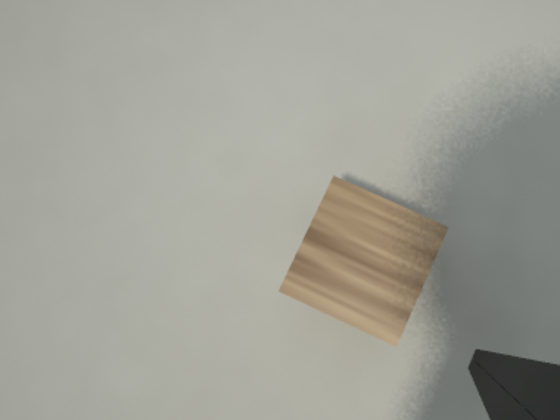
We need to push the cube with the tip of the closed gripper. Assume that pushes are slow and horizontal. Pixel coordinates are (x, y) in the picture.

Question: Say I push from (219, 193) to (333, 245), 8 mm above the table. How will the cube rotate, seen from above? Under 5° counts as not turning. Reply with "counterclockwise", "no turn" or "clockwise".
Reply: no turn

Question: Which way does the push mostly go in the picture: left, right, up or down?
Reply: right
